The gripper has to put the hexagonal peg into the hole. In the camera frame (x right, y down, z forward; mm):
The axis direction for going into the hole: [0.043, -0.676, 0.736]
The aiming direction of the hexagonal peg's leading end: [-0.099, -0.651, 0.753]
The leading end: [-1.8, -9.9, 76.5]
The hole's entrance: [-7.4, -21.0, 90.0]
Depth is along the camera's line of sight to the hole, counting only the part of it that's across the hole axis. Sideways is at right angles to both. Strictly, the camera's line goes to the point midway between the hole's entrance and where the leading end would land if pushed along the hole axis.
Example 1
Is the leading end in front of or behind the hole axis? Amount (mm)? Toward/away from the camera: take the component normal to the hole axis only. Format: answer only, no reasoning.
2.0 mm in front
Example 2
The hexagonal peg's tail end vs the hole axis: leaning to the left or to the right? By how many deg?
8 degrees right
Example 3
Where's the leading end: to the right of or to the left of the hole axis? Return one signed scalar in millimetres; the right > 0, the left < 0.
6.1
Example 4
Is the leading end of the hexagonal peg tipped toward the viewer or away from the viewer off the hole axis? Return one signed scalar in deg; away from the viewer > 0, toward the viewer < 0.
3
